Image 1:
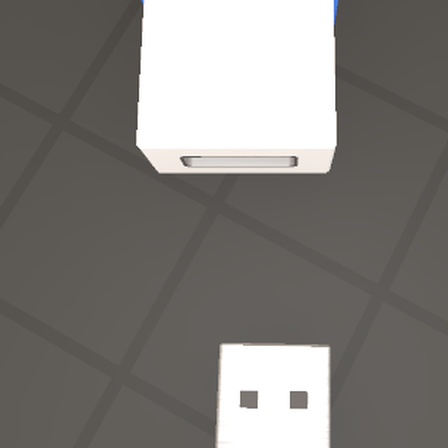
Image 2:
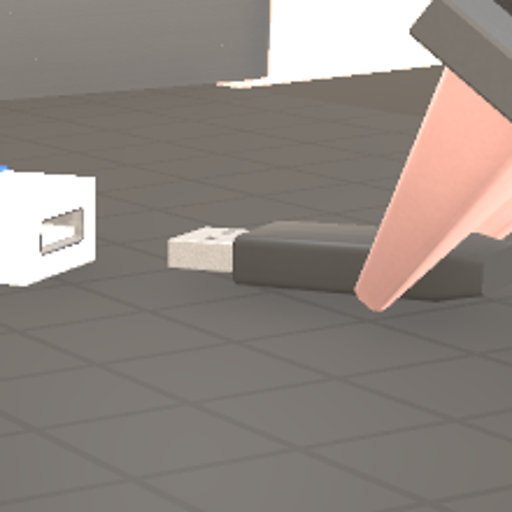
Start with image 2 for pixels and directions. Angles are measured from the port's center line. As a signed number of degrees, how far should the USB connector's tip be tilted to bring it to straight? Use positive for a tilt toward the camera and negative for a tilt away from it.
+2°
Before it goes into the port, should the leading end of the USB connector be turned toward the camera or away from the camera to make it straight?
toward
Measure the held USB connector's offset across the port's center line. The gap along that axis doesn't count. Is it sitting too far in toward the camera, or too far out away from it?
Too far out away from it
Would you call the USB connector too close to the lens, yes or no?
No
